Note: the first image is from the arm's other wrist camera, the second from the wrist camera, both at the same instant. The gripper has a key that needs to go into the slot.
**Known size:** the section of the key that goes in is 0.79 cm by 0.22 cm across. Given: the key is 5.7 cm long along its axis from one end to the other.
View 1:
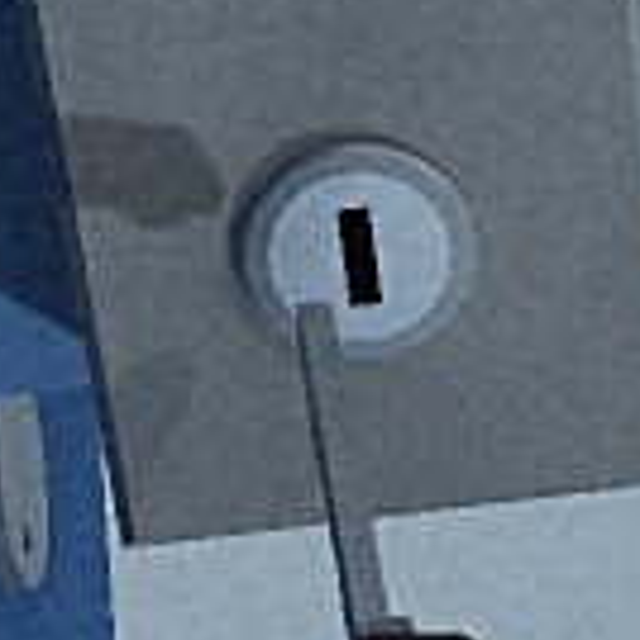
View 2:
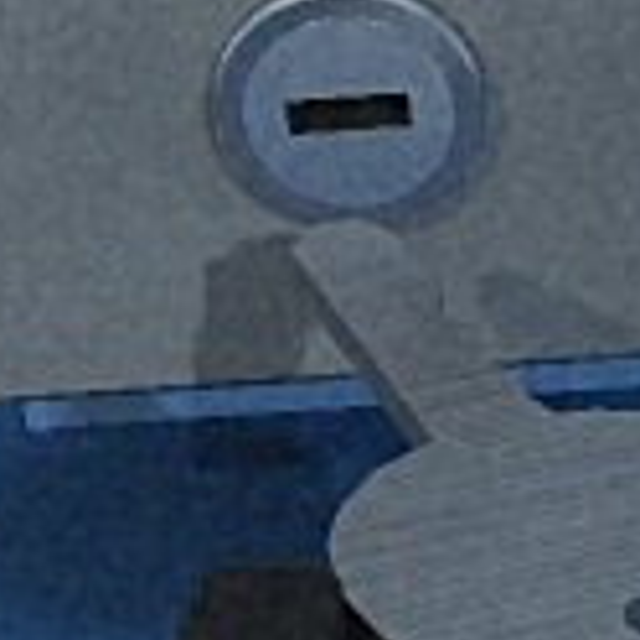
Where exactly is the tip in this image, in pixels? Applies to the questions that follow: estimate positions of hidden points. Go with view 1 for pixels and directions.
[310, 312]
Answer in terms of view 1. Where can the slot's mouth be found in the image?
[359, 257]
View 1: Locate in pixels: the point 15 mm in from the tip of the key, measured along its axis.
[339, 471]
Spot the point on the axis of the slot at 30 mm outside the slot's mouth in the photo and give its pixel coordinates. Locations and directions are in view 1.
[362, 437]
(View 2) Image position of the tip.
[337, 236]
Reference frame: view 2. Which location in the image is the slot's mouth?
[348, 113]
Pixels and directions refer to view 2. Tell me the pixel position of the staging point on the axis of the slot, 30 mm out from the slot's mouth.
[295, 368]
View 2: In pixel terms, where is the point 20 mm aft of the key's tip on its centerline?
[441, 365]
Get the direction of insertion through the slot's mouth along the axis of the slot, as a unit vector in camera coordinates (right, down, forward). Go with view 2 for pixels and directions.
[0.00, -0.40, 0.92]
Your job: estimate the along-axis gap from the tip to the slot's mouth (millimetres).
10
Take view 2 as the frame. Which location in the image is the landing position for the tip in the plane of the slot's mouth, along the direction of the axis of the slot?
[352, 161]
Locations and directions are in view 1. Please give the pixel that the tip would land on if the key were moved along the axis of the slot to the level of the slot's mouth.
[312, 260]
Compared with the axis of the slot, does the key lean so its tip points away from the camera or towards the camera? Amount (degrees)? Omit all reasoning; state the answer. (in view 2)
13° away
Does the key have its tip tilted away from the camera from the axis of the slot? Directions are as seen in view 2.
Yes
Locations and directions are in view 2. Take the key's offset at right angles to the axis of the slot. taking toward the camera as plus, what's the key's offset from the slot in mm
-3 mm
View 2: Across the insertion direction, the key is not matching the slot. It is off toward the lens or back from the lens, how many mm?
Back from the lens, 3 mm.
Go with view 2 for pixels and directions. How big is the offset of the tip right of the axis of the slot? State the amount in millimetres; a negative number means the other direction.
+1
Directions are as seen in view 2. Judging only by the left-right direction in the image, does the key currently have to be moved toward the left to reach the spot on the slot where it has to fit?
Yes
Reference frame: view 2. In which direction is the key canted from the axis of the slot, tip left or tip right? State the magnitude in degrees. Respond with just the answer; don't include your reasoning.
21° left
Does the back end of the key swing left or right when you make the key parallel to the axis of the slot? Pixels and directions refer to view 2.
Left
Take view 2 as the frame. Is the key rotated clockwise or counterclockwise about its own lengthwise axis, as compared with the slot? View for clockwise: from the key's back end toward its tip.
Clockwise
